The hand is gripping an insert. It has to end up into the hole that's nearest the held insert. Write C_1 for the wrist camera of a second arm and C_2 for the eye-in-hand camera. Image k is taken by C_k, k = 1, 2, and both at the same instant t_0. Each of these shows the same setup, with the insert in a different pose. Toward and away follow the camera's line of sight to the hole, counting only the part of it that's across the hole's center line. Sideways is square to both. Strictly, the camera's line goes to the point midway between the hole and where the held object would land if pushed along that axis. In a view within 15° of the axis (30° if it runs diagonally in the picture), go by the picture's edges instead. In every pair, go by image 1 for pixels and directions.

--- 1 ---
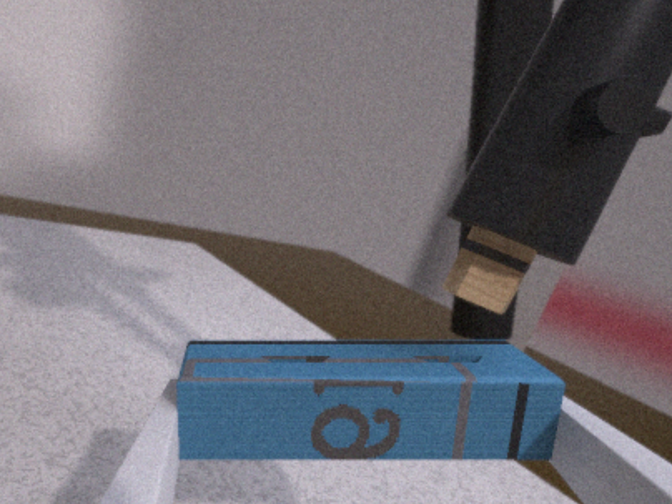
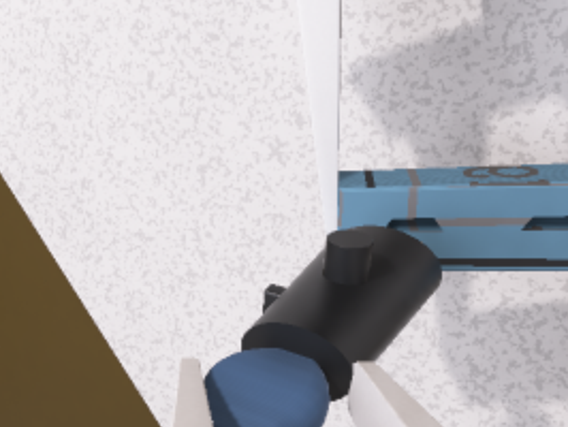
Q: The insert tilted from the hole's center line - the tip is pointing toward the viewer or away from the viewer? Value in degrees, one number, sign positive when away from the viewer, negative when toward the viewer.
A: -11.3
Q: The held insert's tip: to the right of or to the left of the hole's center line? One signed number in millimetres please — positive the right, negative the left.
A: 3
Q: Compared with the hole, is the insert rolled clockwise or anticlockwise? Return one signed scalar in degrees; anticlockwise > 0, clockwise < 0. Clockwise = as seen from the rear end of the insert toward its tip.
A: -5.3

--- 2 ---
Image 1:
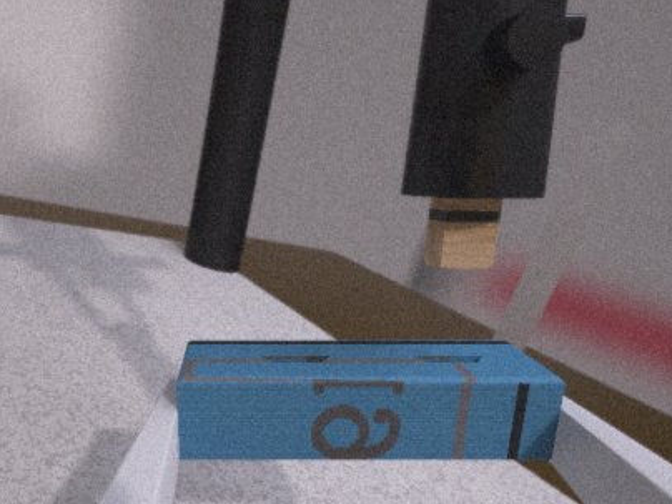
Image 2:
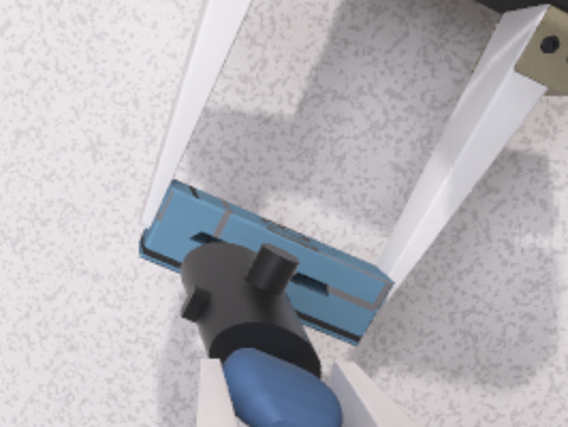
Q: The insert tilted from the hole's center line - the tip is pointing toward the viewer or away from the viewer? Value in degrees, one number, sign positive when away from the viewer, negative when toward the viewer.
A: -0.2
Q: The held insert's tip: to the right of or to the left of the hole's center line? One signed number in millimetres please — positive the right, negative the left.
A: 0
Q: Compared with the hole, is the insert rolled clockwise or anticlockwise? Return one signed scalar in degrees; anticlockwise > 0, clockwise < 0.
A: 0.0

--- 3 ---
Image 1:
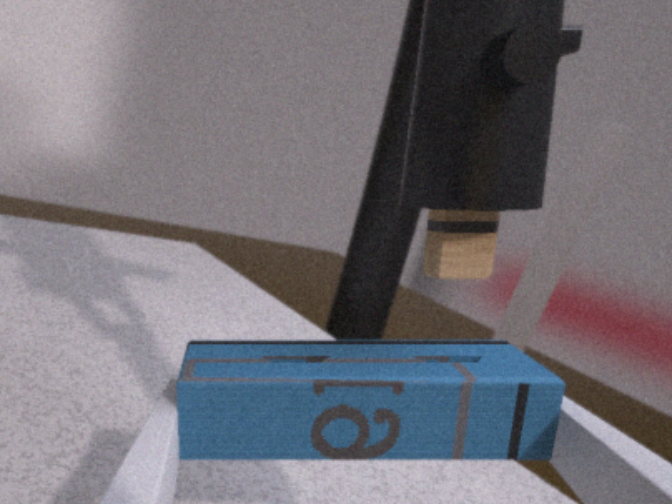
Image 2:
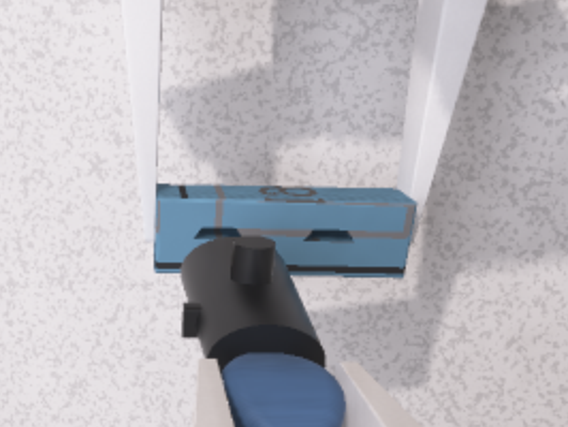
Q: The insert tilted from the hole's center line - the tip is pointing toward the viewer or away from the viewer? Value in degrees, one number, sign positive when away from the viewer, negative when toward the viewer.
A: 0.0
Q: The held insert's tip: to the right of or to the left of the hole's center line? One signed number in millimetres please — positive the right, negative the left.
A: 0
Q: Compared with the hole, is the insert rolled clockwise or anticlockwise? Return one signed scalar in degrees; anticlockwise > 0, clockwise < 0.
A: 0.0

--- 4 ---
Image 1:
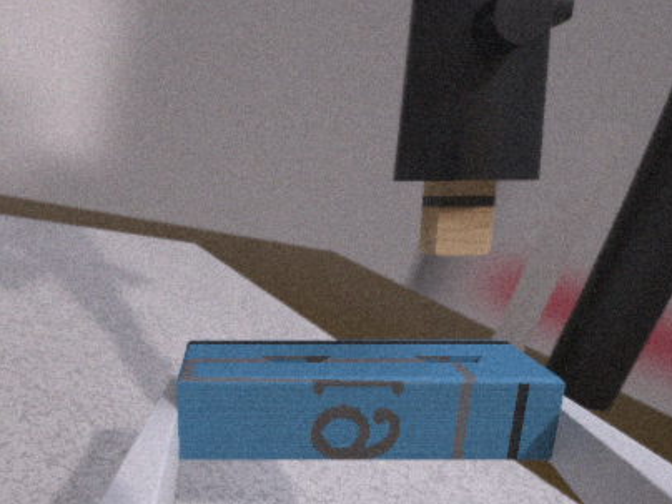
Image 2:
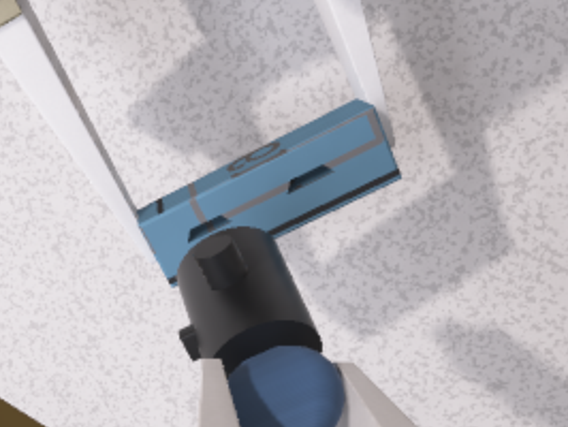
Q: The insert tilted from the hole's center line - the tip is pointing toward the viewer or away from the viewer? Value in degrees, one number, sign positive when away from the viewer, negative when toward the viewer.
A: -1.9
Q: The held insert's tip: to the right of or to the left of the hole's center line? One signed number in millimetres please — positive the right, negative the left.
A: -1
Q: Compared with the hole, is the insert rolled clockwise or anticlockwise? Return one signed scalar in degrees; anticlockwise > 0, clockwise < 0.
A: -0.4

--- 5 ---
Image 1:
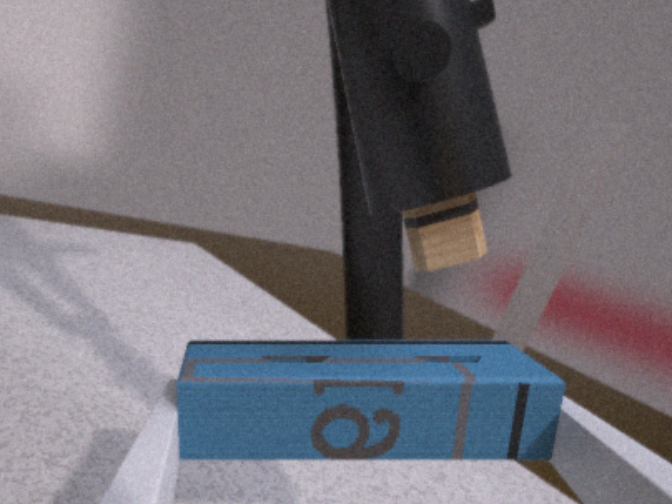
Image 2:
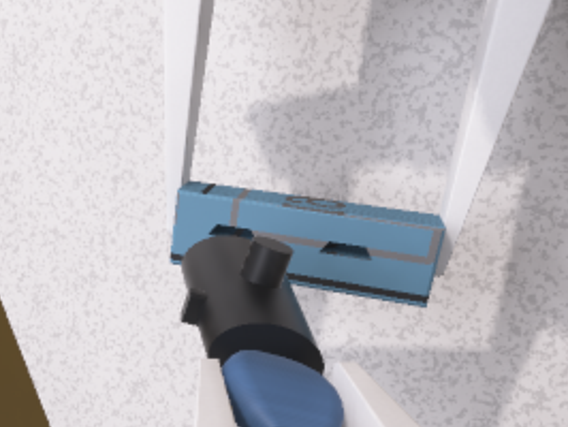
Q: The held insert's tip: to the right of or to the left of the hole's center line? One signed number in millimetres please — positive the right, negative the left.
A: -2
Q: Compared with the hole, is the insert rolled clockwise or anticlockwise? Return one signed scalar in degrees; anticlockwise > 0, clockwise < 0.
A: -10.9
